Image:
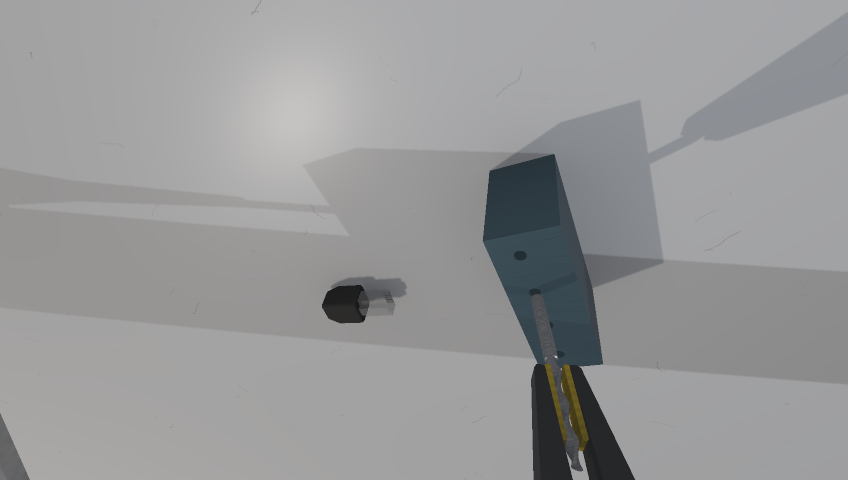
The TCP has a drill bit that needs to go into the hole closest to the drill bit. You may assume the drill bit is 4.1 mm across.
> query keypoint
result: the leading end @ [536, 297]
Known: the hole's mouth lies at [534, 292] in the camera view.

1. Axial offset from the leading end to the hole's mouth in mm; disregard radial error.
2 mm
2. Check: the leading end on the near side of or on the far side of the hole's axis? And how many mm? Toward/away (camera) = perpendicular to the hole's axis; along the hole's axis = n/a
0 mm
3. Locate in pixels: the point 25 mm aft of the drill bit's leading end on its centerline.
[550, 357]
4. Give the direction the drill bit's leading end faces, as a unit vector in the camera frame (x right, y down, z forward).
[0.02, -0.62, 0.79]
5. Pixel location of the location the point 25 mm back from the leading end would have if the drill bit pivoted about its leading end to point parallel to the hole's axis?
[538, 360]
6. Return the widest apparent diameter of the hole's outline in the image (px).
13
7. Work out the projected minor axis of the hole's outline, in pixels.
8
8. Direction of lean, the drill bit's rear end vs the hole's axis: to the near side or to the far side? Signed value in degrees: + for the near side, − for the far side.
3
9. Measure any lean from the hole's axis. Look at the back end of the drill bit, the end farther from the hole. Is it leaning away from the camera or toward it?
Toward it
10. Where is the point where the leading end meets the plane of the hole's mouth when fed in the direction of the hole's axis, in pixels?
[536, 292]
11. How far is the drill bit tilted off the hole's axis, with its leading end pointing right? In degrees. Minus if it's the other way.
-8
